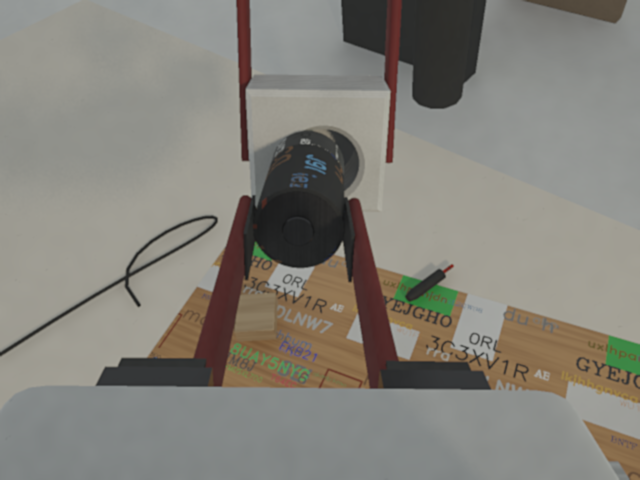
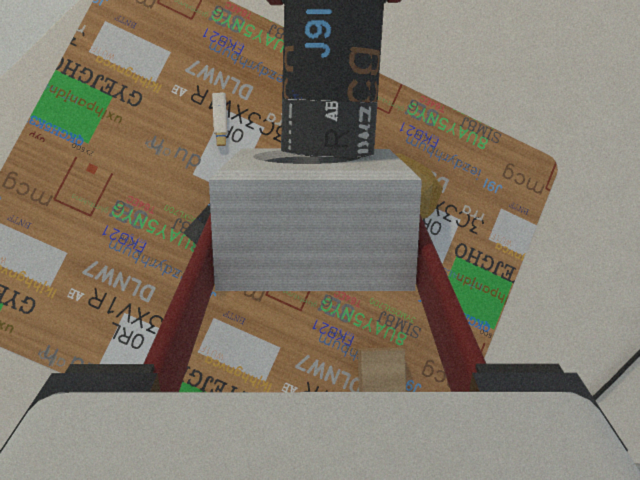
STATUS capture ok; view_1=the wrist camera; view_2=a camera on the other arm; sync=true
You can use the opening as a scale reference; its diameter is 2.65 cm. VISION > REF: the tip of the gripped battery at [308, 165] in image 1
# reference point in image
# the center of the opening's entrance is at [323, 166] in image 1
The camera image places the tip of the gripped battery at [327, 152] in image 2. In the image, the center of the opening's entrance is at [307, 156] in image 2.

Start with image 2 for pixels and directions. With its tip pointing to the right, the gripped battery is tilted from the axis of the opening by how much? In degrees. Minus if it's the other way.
-2
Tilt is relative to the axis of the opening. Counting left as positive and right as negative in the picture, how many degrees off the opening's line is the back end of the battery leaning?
-2°
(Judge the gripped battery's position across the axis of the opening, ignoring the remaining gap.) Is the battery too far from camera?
No
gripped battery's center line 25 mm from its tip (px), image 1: [303, 193]
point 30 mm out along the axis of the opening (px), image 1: [324, 198]
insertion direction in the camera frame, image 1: [0.00, -0.46, 0.89]
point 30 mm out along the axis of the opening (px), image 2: [307, 42]
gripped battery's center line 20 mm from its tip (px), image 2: [330, 78]
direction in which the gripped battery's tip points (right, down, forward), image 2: [-0.04, 0.97, 0.25]
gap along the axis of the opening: 0.001 m
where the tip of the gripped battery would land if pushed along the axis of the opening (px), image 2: [327, 156]
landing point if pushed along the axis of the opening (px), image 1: [308, 164]
